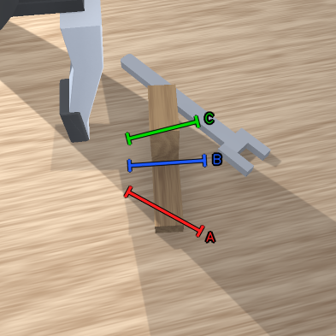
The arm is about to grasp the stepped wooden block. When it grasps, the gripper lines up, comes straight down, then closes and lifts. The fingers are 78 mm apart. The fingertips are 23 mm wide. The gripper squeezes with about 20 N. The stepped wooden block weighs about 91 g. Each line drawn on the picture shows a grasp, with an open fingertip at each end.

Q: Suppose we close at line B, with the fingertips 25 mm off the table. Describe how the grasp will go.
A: It's held firmly, and lifts cleanly.
